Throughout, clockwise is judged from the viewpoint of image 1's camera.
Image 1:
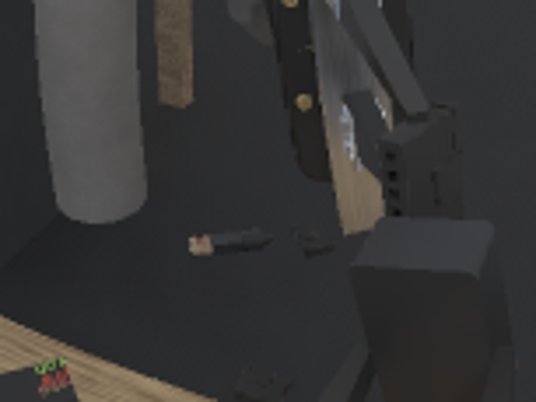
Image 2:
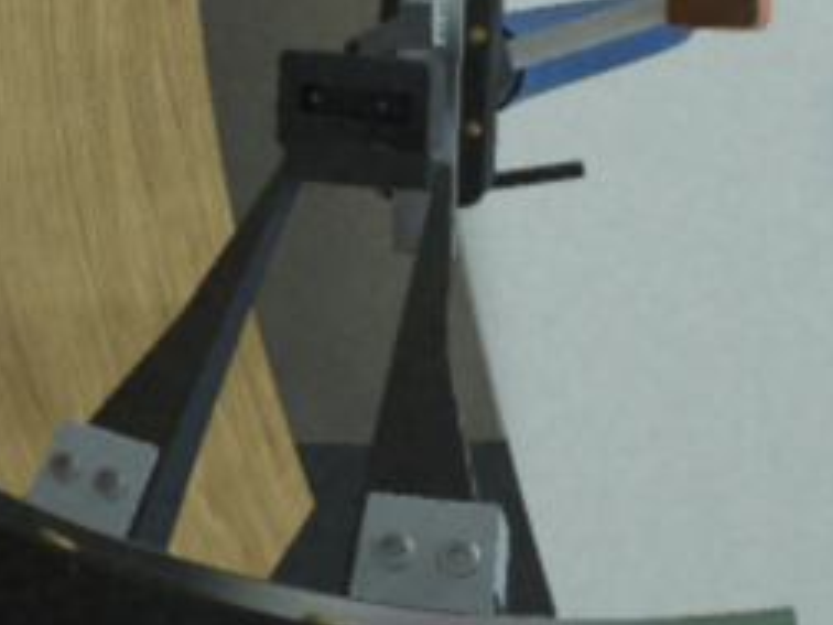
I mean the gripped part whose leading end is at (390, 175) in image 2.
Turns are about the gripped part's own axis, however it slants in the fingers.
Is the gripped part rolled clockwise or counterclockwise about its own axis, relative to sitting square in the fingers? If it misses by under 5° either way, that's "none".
none
